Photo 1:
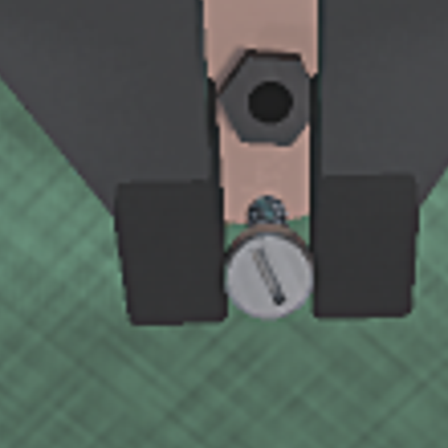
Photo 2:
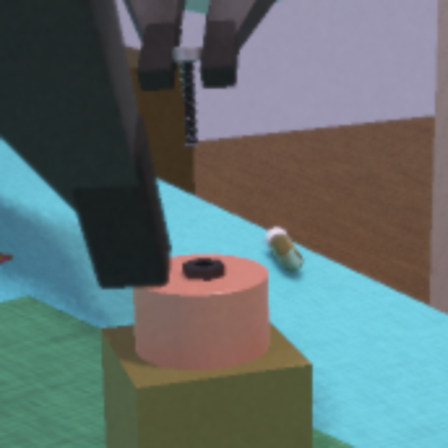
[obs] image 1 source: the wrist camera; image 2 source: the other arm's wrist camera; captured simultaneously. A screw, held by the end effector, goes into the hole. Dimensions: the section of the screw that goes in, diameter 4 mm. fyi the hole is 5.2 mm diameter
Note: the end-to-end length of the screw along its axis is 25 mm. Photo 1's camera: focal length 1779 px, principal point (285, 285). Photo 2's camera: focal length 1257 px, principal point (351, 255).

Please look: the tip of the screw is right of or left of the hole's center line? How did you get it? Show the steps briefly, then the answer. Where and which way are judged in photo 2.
Tip at (191, 146), hole at (204, 263)
Gap along the axis ≈ 31.9 mm
Pushed straight in, it lands at (195, 264)
Its miss has a component of 9.1 px left
Scale that way ≈ 3.78 px/mm
Offset = 9.1 / 3.78 = 2.4 mm
So: Left
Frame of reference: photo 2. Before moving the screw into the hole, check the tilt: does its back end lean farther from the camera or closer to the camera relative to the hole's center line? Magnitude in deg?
11° farther
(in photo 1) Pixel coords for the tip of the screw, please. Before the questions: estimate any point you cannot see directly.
(267, 214)
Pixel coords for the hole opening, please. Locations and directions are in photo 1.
(270, 102)
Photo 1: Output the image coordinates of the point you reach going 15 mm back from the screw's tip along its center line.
(268, 249)
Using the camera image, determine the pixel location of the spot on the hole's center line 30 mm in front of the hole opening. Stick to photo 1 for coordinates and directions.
(290, 203)
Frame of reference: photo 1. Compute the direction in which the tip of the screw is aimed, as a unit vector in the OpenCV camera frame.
[-0.02, -0.24, 0.97]
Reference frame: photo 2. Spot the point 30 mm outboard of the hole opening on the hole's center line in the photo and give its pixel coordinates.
(201, 153)
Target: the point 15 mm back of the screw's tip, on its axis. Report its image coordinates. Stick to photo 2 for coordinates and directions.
(188, 87)
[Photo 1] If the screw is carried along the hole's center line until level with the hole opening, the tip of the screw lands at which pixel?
(249, 106)
